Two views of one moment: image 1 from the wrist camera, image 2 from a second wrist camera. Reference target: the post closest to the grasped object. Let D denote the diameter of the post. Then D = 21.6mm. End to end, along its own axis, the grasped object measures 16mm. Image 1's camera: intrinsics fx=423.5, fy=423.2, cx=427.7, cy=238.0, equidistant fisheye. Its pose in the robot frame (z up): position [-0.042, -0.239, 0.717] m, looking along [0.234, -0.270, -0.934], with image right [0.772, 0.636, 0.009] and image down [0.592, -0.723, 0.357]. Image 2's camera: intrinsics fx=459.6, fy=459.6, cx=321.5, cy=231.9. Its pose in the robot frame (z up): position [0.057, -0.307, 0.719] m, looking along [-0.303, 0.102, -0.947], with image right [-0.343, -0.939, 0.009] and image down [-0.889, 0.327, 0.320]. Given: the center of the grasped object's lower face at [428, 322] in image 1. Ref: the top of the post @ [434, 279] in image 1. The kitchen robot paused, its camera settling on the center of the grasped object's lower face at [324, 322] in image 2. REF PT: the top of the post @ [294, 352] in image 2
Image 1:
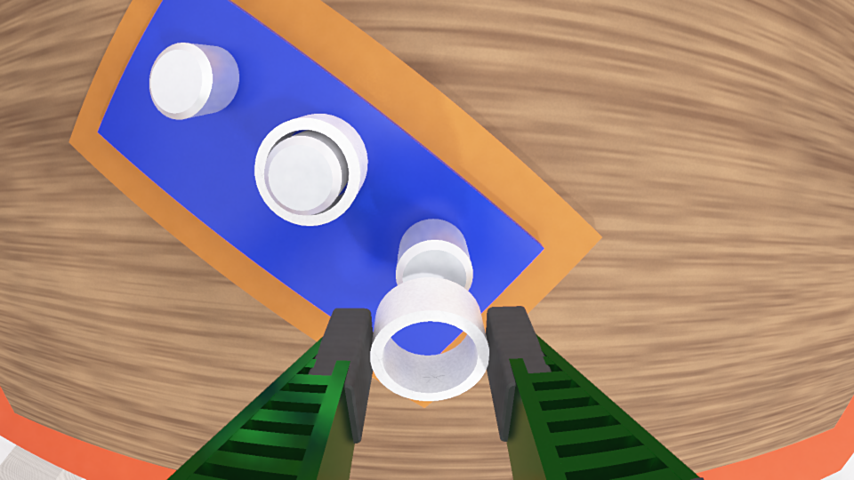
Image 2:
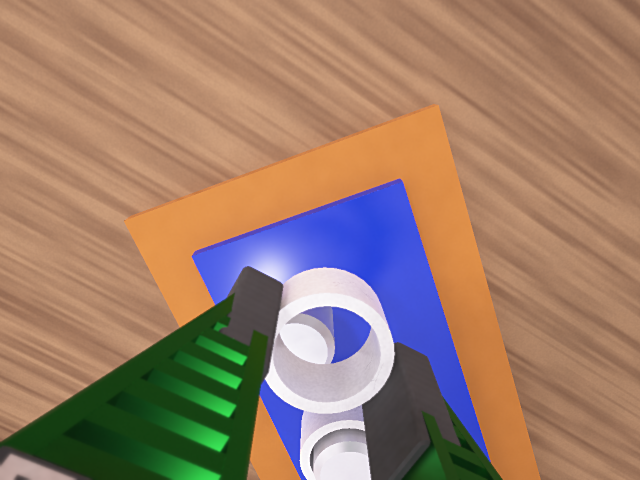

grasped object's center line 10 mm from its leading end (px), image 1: [429, 344]
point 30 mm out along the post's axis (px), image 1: [437, 341]
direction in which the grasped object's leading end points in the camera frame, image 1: [-0.02, -0.41, 0.91]
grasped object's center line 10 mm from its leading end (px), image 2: [326, 341]
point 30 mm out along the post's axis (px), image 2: [288, 434]
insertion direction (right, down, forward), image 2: [-0.01, -0.32, 0.95]
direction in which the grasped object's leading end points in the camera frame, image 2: [-0.02, -0.27, 0.96]
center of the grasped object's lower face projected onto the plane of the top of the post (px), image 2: [324, 318]
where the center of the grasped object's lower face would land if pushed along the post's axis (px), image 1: [428, 319]
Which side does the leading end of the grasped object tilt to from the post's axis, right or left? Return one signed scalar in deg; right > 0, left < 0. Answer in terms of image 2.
-1
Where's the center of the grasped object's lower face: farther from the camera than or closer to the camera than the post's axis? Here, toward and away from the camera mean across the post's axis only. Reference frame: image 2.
closer
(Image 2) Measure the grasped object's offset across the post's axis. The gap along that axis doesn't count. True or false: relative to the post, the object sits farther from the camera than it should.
False
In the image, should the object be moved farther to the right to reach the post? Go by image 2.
No
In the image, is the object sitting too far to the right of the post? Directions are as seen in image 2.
Yes
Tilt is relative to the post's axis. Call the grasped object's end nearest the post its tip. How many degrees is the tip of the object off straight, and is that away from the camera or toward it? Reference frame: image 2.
3°, away from the camera
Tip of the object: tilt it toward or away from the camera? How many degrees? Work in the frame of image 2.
Toward, 3°
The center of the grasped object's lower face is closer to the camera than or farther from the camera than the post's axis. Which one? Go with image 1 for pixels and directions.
farther
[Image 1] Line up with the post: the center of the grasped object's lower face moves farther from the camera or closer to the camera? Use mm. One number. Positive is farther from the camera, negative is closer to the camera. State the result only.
-12.8
